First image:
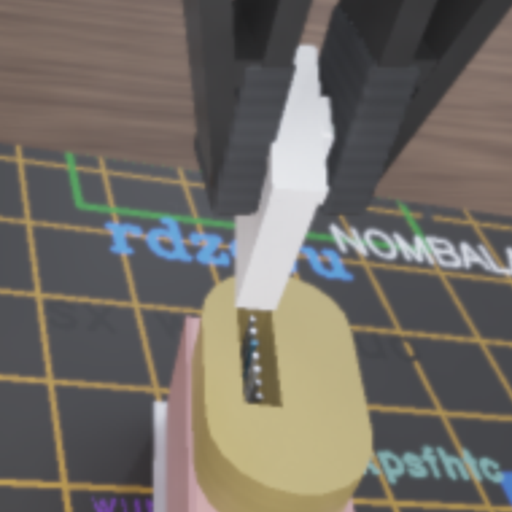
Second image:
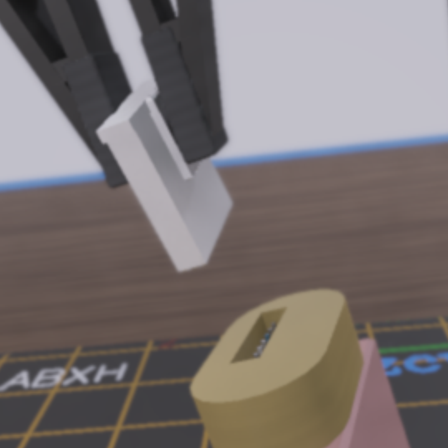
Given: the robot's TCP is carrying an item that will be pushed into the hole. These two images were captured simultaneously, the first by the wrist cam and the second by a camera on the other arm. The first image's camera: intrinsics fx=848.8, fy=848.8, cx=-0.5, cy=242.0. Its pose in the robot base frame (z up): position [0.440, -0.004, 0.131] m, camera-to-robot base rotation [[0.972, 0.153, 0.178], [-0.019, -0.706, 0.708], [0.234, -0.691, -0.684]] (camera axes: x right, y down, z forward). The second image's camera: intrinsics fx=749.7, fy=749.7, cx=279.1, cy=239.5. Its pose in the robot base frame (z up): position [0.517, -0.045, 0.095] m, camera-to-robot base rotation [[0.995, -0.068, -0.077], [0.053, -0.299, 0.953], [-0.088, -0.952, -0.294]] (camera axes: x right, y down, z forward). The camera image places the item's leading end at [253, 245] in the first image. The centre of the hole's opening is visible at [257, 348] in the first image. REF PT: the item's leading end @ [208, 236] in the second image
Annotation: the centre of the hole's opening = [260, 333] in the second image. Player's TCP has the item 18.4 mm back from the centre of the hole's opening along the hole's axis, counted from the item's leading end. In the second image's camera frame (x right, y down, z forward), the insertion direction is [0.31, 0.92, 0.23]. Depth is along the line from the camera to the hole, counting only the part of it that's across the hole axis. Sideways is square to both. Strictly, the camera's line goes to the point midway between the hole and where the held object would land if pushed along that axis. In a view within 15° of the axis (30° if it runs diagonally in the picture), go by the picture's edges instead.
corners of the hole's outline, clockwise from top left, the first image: [235, 297], [270, 300], [282, 407], [243, 403]
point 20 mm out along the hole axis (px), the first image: [288, 251]
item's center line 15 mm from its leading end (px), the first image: [275, 176]
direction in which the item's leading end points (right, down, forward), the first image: [0.07, 0.57, 0.82]
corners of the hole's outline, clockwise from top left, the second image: [261, 312], [287, 306], [259, 357], [229, 364]
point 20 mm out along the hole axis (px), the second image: [222, 226]
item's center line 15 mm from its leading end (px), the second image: [168, 161]
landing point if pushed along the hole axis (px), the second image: [242, 332]
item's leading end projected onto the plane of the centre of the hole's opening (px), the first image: [229, 334]
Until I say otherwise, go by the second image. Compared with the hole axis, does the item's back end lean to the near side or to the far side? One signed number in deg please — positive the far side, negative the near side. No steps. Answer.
-11
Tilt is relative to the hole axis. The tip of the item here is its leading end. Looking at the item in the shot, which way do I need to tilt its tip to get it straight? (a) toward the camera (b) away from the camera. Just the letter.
a
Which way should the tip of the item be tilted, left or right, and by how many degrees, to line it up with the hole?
Left, 7 degrees
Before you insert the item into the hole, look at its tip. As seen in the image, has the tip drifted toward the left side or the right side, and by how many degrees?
The right side, 7 degrees
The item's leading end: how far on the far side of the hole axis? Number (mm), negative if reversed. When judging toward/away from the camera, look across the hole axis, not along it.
3.7
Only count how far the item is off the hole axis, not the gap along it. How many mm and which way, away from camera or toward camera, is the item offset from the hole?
3.7 mm away from the camera.
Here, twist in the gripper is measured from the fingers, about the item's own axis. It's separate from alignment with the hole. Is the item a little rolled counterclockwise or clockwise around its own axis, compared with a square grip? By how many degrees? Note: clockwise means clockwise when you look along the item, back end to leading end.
9° clockwise
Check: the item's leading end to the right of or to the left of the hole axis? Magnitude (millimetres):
2.8 mm left
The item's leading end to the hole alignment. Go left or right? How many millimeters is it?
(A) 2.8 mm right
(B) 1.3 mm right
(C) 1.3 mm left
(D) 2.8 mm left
A
